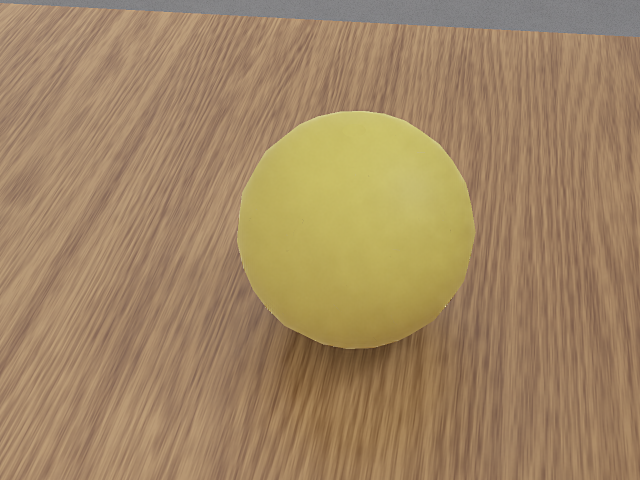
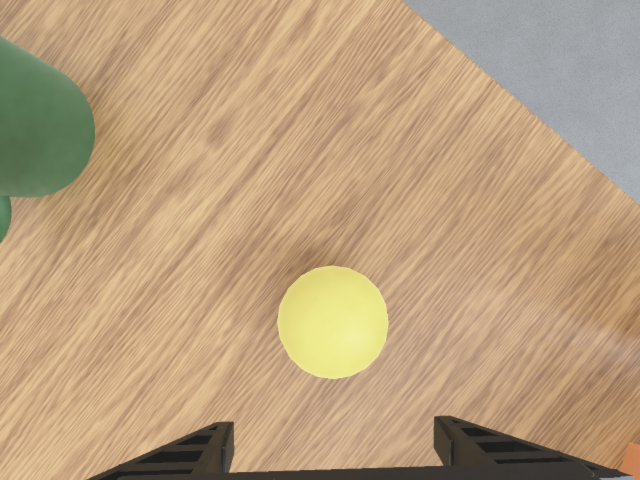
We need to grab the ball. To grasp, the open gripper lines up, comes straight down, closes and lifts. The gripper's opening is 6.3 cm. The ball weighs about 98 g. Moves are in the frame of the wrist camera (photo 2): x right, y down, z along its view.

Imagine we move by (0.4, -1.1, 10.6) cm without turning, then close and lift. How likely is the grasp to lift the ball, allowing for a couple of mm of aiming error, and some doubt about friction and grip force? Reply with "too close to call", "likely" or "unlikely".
too close to call

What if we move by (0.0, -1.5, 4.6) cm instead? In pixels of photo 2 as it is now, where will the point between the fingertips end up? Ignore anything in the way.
(331, 348)

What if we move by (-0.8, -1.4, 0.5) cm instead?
(311, 385)

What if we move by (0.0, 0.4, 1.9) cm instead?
(333, 421)

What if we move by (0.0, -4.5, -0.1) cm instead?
(334, 292)
